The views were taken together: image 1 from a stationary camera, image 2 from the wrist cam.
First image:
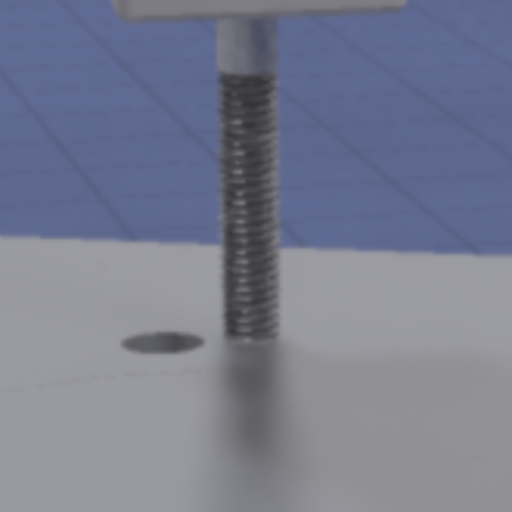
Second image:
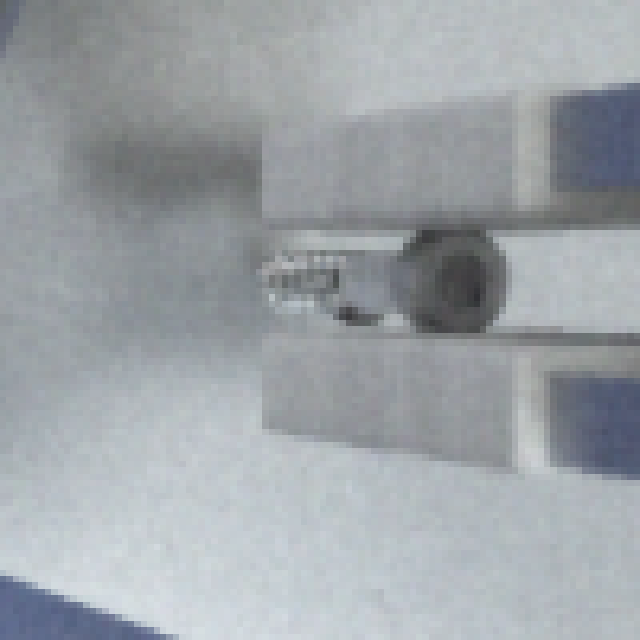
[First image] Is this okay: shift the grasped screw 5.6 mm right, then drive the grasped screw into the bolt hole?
Not yet. That move goes the wrong way. Tilt the grasped screw's rear end 3° farther from the camera, pivoting on its tip. Move the grasped screw 5.6 mm left. Then push it straight in.
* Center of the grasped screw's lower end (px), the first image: [250, 336]
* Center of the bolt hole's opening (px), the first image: [162, 343]
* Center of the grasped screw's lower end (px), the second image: [283, 281]
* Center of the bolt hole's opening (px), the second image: [360, 288]
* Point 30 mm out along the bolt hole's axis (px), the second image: [530, 314]
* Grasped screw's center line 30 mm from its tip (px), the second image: [443, 281]
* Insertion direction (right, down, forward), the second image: [-0.32, -0.01, 0.95]
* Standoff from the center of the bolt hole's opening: 0.2 mm
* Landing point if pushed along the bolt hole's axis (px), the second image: [282, 280]
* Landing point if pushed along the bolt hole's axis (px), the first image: [251, 340]
